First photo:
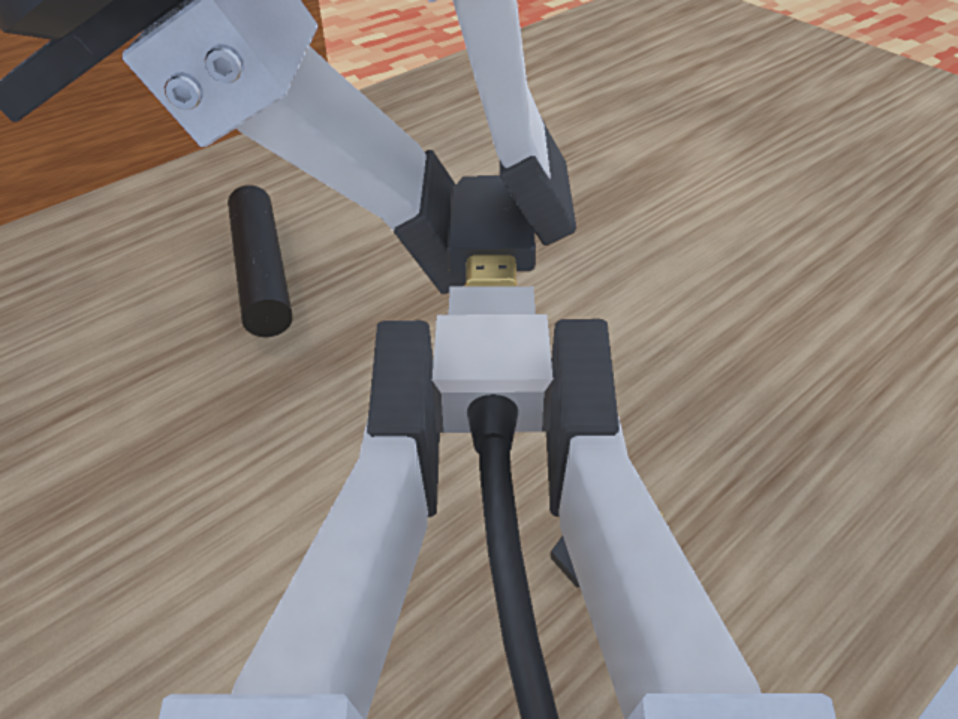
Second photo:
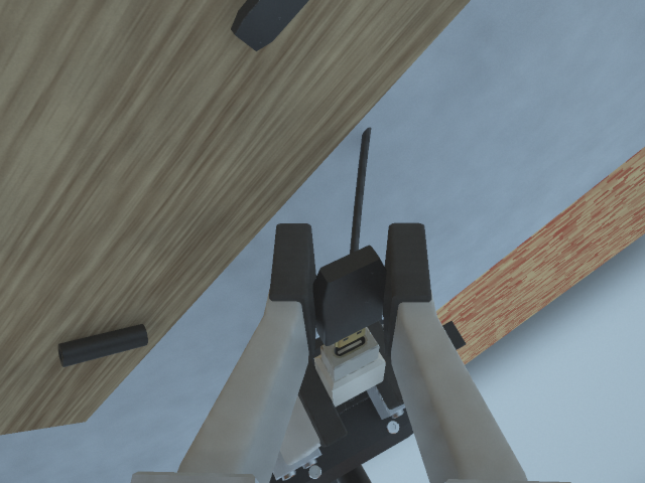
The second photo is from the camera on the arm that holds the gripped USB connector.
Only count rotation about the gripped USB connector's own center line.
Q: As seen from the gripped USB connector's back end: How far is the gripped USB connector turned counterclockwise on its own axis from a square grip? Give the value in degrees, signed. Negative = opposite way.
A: +30
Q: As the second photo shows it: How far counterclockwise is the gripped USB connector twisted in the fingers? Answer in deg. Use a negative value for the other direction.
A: +30
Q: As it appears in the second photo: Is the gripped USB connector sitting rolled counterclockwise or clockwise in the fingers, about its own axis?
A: counterclockwise
